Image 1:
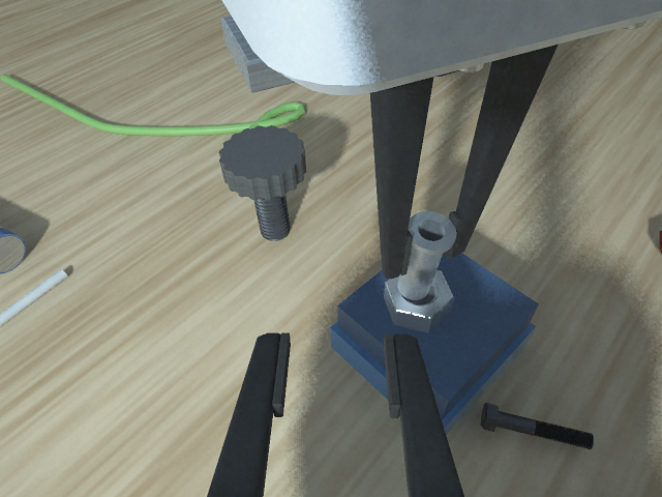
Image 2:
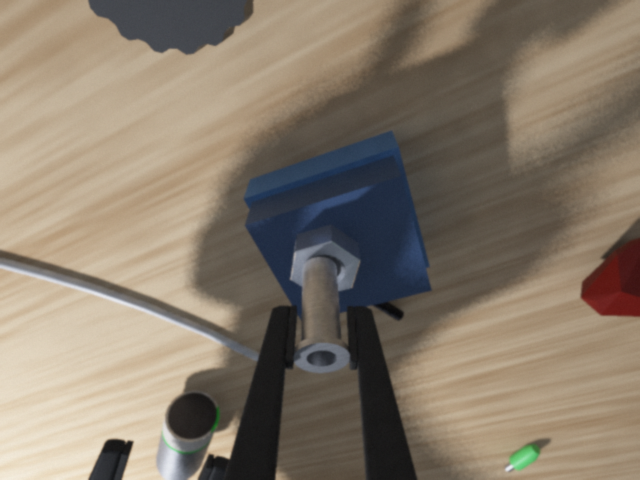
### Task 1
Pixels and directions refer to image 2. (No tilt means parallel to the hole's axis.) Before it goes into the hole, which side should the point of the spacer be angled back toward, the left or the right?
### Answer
It should be angled back toward the right.

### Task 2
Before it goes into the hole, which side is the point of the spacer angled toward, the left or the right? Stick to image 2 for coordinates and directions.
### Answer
It's angled toward the left.

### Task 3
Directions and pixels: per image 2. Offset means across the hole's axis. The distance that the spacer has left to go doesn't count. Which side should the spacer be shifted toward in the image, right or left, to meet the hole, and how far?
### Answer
Right, 1.7 mm

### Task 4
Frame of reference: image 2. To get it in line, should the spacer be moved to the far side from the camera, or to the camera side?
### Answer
To the far side from the camera, 1.6 mm.

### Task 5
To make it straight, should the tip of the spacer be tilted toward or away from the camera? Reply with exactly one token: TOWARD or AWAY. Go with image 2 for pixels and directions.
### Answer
AWAY
